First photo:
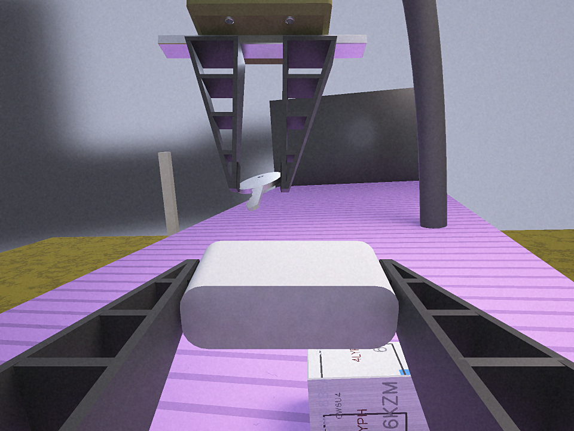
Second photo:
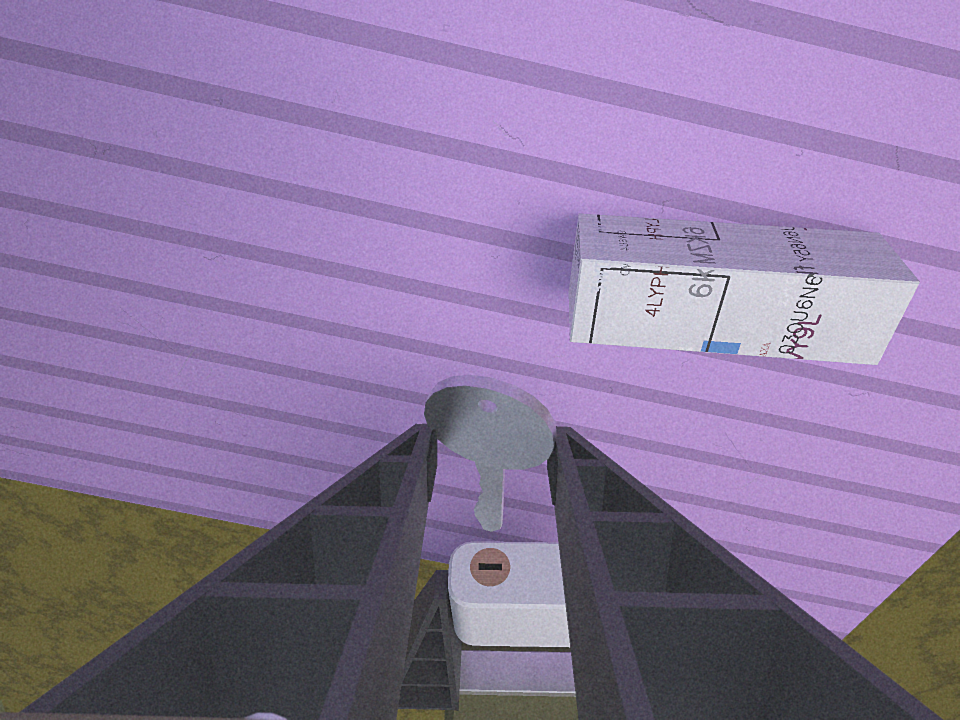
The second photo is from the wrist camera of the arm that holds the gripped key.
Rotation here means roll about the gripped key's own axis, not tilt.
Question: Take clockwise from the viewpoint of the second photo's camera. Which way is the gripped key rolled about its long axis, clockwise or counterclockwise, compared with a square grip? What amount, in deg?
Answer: Clockwise, 15 deg
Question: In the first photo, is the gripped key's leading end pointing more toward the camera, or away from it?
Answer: Toward
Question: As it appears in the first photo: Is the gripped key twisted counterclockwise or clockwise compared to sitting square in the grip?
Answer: Counterclockwise
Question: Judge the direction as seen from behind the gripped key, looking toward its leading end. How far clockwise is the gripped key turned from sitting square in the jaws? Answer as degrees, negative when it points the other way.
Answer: 15
